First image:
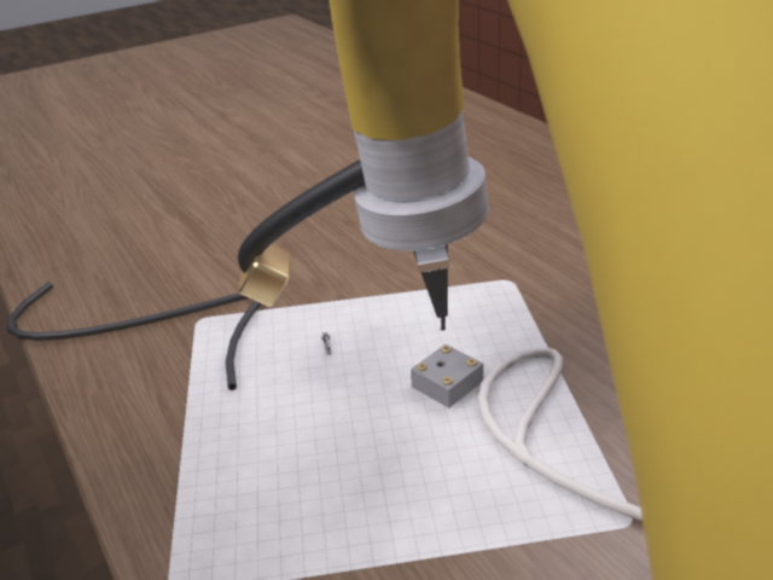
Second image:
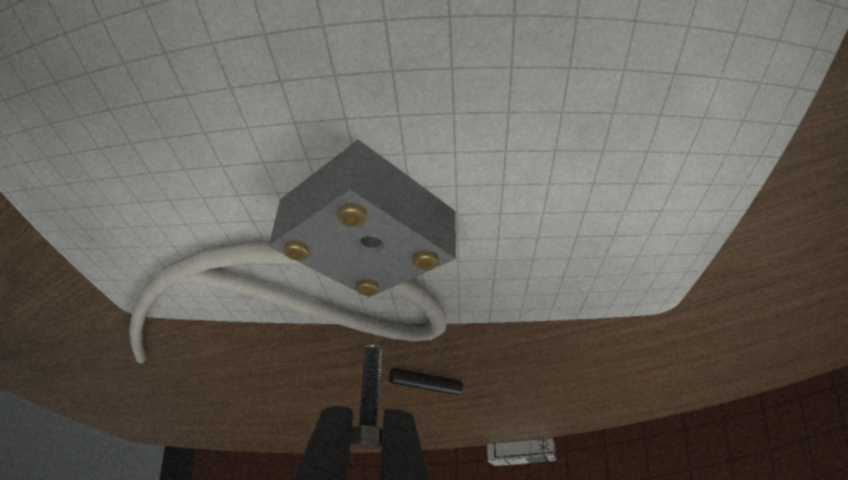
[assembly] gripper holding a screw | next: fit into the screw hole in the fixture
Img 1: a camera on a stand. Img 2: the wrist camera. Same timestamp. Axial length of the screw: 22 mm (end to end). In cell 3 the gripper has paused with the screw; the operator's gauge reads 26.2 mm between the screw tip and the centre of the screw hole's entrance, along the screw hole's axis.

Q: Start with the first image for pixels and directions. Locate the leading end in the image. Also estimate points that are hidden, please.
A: (442,329)

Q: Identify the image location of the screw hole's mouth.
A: (440,363)

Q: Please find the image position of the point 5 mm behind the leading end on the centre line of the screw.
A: (442,323)

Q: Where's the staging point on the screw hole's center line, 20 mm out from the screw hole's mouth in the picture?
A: (440,339)

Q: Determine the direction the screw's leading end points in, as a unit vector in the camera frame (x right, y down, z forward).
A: [0.06, 0.83, 0.55]

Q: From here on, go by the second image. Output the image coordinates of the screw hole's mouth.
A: (370,244)

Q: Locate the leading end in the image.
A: (373,348)

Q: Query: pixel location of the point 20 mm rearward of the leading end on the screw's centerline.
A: (367,436)

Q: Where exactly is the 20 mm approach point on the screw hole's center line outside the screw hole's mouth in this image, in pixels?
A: (363,318)

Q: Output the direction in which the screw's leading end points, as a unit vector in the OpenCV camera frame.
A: [0.02, -0.82, 0.57]

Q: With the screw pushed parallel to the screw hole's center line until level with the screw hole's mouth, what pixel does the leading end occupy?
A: (381,249)

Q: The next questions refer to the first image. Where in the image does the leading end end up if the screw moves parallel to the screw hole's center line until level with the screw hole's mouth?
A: (443,361)

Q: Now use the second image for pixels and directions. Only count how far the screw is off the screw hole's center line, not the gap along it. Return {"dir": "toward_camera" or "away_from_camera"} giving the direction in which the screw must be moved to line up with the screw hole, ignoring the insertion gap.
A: {"dir": "toward_camera"}

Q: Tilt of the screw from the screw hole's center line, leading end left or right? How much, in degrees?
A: 0 degrees

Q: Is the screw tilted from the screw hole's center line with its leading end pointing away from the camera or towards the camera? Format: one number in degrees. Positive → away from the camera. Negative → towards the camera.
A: 0

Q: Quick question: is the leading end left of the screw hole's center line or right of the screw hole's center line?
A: right

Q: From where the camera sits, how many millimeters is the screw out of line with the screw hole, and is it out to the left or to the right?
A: 2.7 mm, to the right

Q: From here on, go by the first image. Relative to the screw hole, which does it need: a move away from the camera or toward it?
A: toward

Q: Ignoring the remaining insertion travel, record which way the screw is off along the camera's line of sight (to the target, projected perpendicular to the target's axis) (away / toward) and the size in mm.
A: Away, 2.7 mm

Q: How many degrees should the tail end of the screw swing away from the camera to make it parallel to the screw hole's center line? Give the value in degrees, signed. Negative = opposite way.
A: 0

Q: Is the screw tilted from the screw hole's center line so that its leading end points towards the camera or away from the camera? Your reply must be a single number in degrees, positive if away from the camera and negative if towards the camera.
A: 0
